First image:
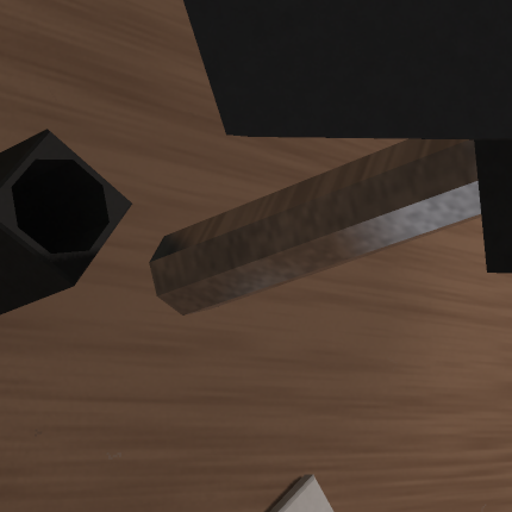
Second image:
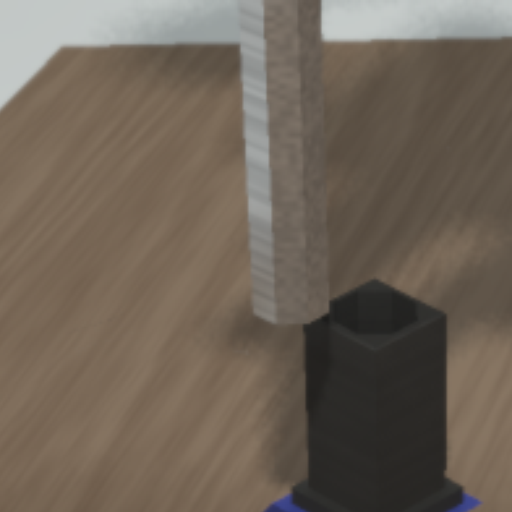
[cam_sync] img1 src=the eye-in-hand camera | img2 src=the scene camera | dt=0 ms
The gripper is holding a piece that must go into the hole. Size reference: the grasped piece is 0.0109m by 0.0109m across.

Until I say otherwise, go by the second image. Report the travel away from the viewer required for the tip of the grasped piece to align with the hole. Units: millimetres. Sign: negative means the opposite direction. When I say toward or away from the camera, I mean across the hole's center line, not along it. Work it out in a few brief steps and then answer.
The second image: tip at (290, 305), hole at (374, 312)
The first image: tip at (187, 273), hole at (62, 205)
Let g be the gap along the axis, d the offset away from the second image's camera, and s the offset to the right in the second image
s ≈ -12.3 mm
In the second image it looks 1.0 mm out along the axis: 0.87 g + 0.5 d + 0.01 s = 1.0
In the first image it looks 9.2 mm out along the axis: 0.6 g - 0.75 d + 0.27 s = 9.2
Solving: g = 7.5 mm, d = -10.7 mm
=> 10.7

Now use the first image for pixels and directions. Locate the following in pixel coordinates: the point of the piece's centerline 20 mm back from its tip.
(294, 233)

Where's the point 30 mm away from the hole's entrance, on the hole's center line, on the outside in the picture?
(222, 133)

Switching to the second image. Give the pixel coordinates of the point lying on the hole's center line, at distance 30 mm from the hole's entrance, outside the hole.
(372, 124)

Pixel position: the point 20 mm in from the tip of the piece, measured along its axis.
(286, 177)

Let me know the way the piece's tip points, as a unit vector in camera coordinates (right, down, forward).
[-0.02, 0.74, 0.67]

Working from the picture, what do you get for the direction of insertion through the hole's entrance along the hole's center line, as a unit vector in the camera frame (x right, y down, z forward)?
[-0.02, 0.74, 0.67]

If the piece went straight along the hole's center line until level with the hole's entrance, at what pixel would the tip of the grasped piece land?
(292, 350)

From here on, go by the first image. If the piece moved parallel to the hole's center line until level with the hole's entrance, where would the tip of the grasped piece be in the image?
(151, 286)

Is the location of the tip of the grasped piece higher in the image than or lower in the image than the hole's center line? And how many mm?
14.6 mm lower

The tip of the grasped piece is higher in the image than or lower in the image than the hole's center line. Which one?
Lower
